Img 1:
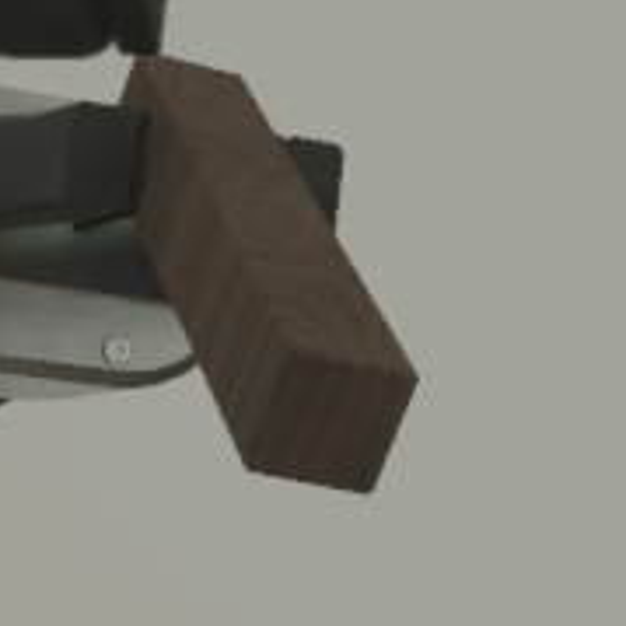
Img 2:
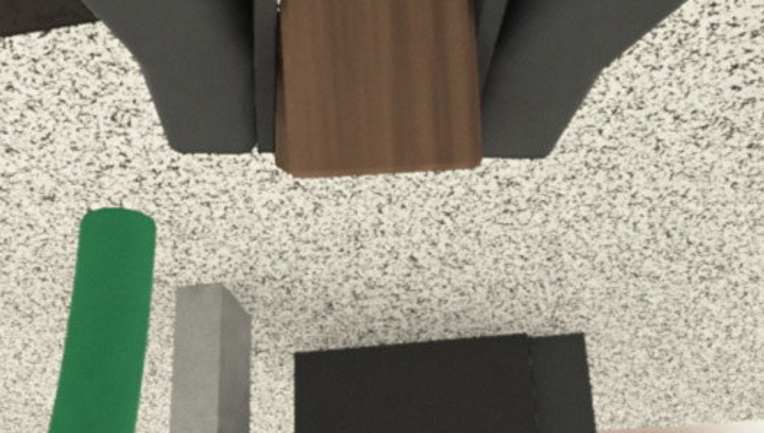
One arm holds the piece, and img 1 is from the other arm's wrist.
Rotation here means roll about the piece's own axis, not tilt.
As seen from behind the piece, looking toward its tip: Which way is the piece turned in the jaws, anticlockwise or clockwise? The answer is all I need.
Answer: anticlockwise

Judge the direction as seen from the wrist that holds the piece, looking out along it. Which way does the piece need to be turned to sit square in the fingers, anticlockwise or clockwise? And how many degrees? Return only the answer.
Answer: clockwise, 4.2°

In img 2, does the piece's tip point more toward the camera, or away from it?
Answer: away
